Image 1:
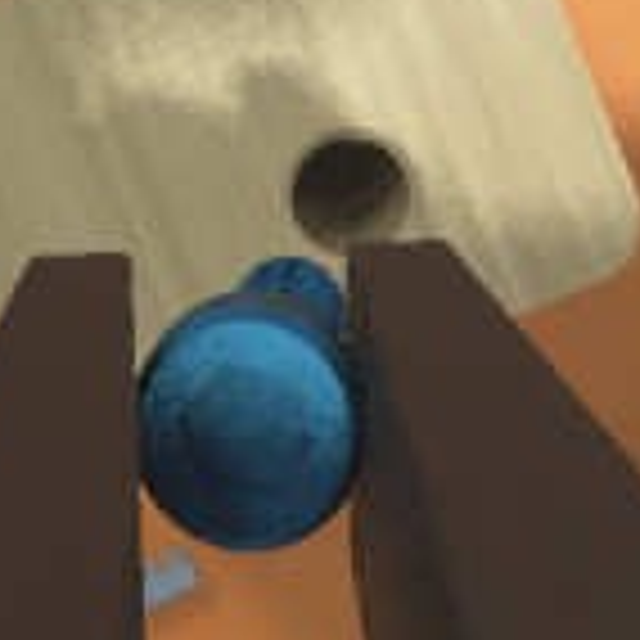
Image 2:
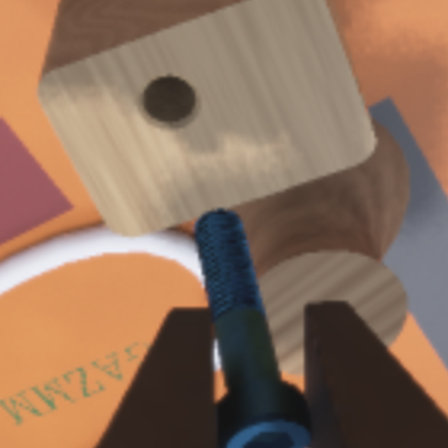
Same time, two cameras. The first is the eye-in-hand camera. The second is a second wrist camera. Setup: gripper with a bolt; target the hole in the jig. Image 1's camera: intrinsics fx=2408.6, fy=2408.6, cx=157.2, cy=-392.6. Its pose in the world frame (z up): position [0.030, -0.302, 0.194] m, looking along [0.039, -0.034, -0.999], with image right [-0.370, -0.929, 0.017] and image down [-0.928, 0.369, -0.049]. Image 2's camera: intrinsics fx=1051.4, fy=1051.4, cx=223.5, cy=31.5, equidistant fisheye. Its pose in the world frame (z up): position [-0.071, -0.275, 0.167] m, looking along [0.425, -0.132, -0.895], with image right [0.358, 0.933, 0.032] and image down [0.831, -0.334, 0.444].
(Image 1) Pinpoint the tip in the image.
(289, 313)
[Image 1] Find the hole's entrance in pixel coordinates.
(351, 199)
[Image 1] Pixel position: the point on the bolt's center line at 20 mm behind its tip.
(265, 379)
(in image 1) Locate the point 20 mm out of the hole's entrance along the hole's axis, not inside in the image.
(386, 270)
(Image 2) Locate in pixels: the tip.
(217, 226)
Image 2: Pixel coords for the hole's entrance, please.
(169, 102)
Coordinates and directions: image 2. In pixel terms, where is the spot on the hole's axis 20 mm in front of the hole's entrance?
(167, 183)
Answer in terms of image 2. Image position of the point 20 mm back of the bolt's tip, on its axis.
(247, 355)
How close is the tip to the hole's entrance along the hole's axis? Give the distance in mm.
29 mm
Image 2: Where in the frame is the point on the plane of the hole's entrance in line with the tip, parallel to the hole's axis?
(212, 101)
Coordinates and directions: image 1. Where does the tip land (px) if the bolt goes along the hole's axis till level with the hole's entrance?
(256, 202)
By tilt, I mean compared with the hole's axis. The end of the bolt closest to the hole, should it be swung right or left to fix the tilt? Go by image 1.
It should be swung left.
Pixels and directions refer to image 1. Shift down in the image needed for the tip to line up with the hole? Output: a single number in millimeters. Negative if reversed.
0
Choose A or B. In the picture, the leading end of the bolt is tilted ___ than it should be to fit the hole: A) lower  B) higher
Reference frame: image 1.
A
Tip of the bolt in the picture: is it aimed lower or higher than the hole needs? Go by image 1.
lower
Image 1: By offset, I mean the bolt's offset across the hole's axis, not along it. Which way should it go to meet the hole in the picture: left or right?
Right
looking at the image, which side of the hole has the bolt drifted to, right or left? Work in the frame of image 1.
left
